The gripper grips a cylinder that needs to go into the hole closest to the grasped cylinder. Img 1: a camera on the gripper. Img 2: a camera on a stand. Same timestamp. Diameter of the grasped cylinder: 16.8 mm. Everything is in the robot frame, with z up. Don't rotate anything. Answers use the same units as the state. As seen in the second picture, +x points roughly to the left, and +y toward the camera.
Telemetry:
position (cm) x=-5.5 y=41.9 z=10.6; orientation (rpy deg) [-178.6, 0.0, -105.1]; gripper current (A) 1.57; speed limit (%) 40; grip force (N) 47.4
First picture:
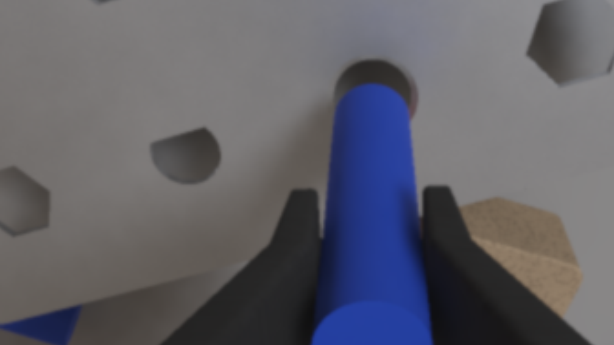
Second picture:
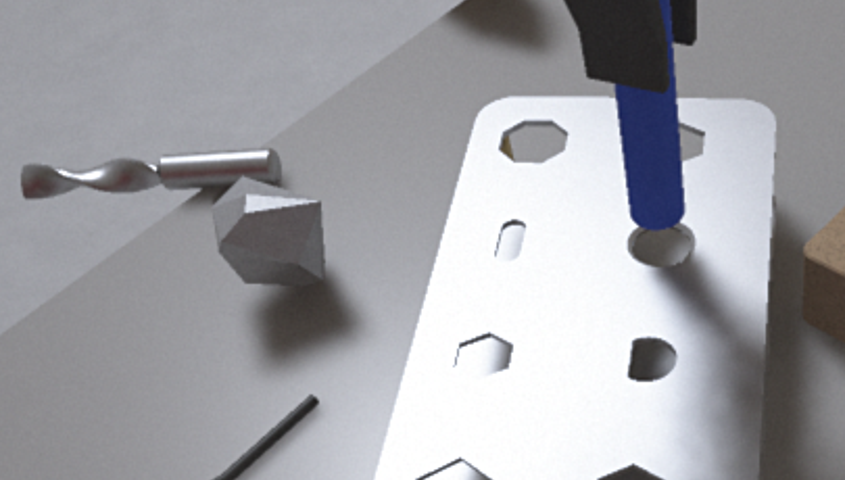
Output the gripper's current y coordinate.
41.9 cm
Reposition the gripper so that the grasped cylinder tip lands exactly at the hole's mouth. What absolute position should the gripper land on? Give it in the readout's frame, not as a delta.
x=-5.5 y=41.9 z=9.3
